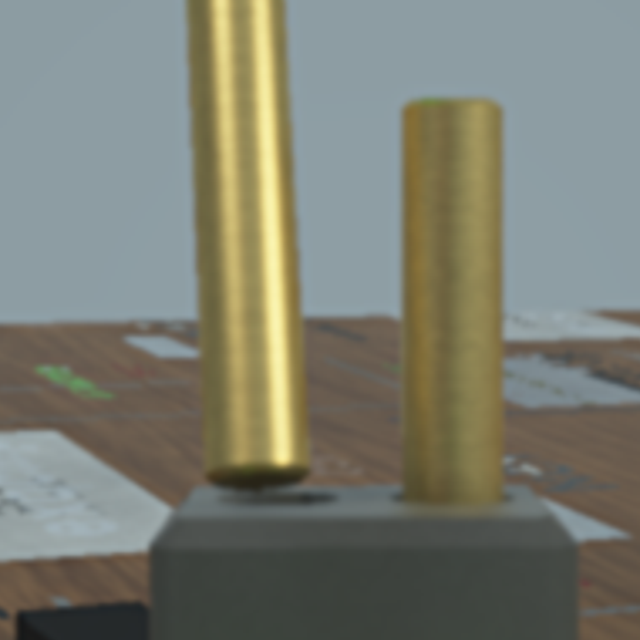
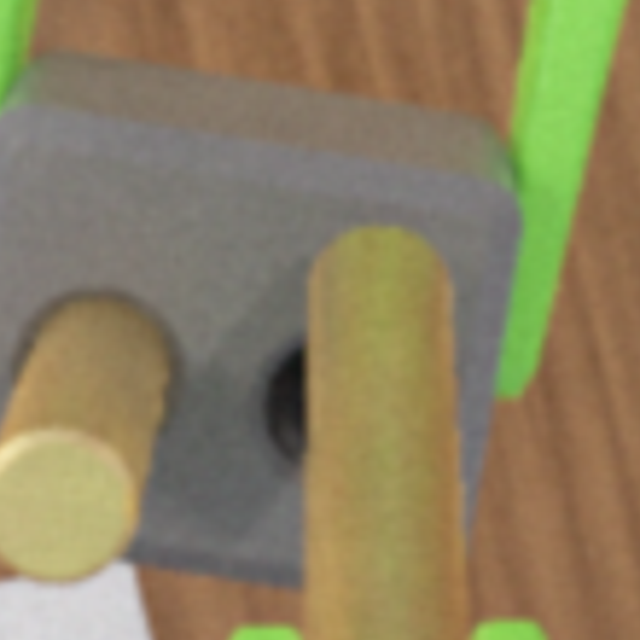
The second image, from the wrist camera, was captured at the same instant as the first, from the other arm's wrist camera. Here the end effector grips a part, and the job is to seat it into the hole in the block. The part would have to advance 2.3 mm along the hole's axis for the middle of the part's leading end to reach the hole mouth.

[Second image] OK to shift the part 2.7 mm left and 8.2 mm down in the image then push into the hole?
No. Tilt the part's tail end 18° up in the image, pivoting on its tip. Then make that move, and slide it straight in.
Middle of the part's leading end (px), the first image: [258, 481]
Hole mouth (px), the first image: [277, 498]
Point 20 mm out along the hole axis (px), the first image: [276, 253]
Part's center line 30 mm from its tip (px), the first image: [241, 120]
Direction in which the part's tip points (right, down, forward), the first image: [0.06, 0.96, -0.26]
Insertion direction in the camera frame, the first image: [0.00, 1.00, 0.05]
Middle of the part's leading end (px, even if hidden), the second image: [379, 282]
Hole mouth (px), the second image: [335, 410]
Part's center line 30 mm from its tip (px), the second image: [385, 566]
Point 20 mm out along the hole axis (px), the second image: [333, 493]
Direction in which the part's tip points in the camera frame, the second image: [-0.03, -0.46, 0.89]
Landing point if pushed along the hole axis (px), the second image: [379, 275]
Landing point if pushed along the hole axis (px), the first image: [258, 510]
